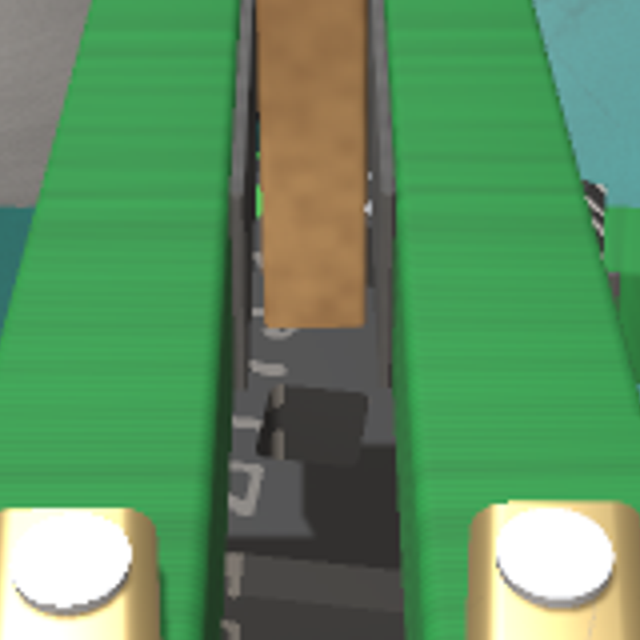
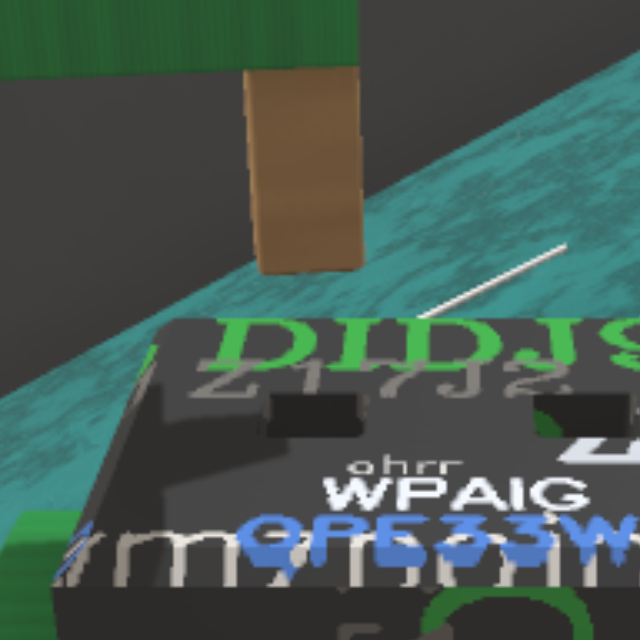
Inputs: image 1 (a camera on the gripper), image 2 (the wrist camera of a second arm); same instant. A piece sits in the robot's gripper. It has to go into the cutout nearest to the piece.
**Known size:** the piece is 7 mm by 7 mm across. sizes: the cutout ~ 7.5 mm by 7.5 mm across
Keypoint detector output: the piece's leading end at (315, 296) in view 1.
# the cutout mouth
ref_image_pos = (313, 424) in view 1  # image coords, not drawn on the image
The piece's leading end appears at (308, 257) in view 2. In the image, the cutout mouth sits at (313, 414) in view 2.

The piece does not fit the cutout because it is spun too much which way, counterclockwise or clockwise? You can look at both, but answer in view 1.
counterclockwise

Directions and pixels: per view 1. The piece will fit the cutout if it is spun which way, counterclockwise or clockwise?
clockwise

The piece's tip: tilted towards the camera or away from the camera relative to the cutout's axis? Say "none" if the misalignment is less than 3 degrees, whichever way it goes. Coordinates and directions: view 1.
none

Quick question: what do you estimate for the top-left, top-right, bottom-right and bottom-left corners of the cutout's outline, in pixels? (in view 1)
(271, 383), (370, 393), (357, 467), (253, 456)

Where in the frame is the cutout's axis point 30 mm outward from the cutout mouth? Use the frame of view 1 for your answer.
(311, 81)

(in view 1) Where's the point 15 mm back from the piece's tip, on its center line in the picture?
(313, 120)

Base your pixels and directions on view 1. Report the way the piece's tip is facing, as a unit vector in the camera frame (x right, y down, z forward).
[-0.01, 0.89, 0.47]

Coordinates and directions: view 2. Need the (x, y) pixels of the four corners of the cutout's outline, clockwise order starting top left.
(265, 392), (368, 392), (363, 437), (255, 437)

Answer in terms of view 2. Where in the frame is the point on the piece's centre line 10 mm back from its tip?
(301, 110)

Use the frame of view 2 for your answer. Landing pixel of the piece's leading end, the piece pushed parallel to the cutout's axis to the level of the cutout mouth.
(315, 415)

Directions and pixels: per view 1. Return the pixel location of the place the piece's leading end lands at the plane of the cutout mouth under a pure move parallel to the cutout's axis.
(315, 423)

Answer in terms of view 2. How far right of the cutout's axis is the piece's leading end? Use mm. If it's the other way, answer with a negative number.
0
